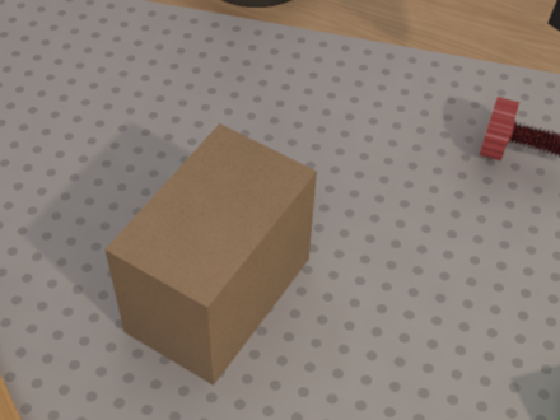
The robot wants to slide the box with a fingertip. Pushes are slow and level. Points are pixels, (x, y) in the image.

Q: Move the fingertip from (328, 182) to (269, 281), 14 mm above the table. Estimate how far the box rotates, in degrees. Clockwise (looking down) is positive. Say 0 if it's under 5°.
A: 36
